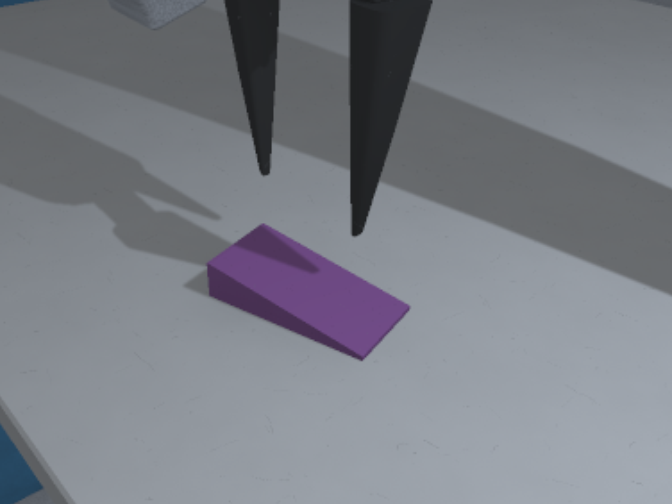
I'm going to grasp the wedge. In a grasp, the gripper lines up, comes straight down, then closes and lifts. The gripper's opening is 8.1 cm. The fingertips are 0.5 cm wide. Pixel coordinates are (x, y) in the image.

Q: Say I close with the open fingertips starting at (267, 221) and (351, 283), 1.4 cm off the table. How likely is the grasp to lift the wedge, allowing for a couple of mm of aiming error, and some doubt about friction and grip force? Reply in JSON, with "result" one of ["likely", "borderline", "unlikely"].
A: {"result": "unlikely"}
